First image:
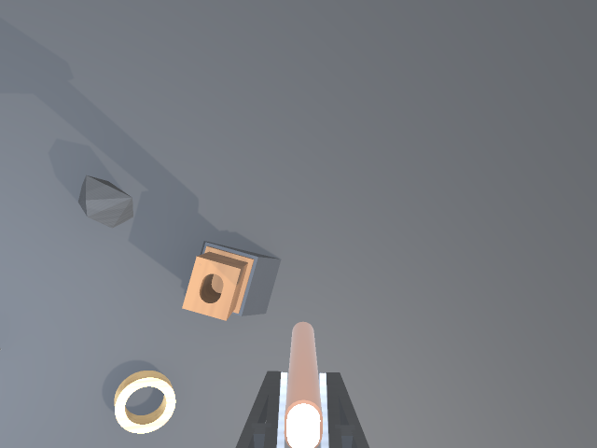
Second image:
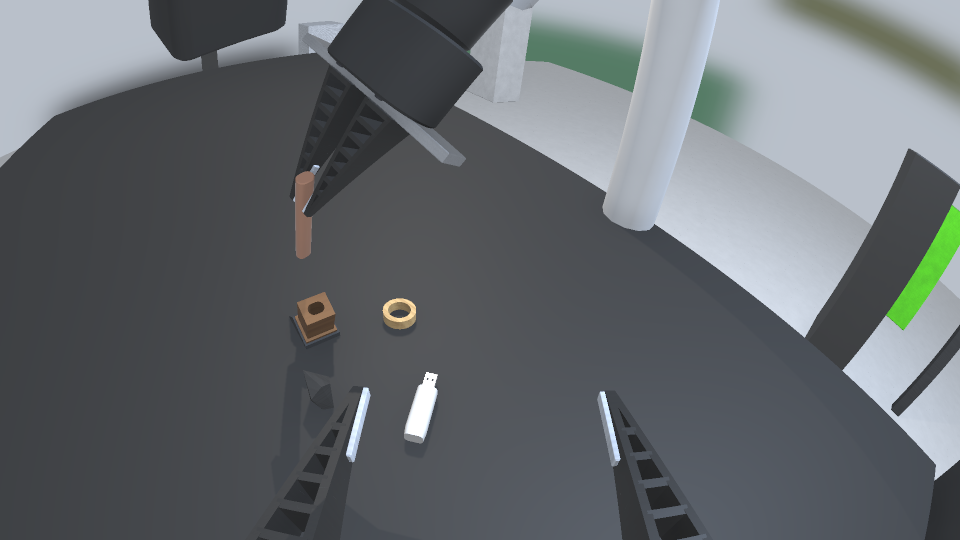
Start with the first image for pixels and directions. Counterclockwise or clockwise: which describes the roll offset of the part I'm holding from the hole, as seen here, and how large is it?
Counterclockwise, 14.9°.

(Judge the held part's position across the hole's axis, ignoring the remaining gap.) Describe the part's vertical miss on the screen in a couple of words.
Too far down

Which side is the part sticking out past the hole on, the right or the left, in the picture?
right

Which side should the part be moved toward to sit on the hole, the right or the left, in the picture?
left
